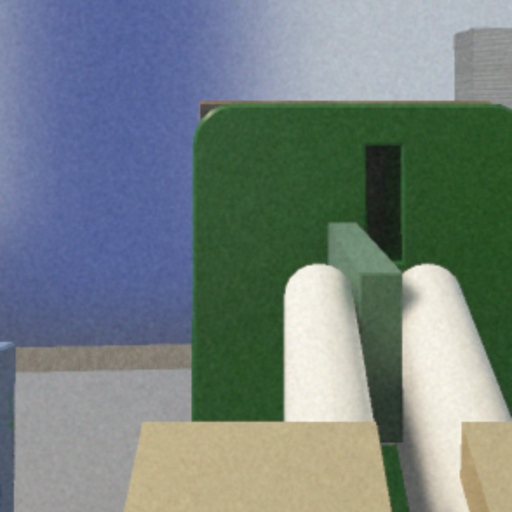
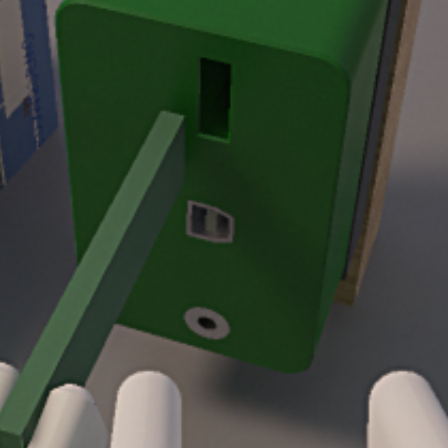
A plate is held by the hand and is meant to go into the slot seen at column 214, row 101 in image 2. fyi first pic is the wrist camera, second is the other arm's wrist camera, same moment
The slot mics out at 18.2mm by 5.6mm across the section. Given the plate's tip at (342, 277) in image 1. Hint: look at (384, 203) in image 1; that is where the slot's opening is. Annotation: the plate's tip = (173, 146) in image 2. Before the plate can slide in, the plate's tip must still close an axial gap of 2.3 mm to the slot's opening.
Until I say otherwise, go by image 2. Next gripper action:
Move the plate 2.9 mm right and 12.8 mm towards the camera. Then push it straight in.
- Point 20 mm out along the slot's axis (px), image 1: (396, 211)
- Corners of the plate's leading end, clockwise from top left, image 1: (327, 222), (355, 222), (356, 331), (328, 331)
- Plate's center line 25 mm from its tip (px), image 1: (352, 298)
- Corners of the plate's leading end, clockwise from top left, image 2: (162, 109), (185, 115), (184, 180), (162, 175)
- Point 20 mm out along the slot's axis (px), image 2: (176, 178)
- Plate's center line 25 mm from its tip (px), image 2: (123, 243)
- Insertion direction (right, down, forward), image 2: [0.34, -0.69, 0.64]
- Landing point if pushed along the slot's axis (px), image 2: (177, 137)
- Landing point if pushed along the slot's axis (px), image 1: (341, 275)

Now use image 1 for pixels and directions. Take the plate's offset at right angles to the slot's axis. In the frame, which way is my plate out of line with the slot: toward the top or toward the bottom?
bottom

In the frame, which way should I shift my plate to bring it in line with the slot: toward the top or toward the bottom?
top
